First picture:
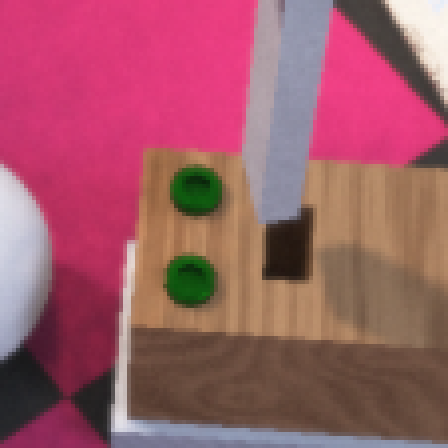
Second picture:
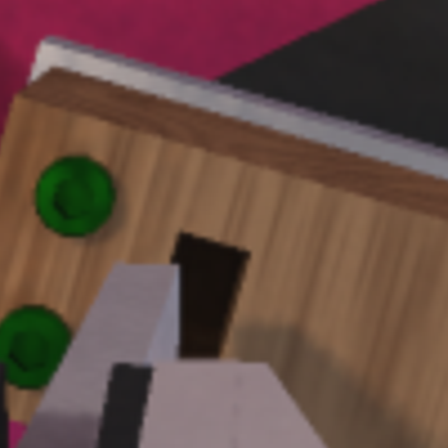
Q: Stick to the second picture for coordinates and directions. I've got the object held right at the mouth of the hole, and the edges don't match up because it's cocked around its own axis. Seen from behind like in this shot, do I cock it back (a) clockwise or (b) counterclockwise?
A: a
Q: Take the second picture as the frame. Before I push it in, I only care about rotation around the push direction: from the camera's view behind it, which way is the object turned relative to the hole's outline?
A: Counterclockwise
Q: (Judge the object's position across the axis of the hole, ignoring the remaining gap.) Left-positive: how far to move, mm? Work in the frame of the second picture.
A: -2.5 mm
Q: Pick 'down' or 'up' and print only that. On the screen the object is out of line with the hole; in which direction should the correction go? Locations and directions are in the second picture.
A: down
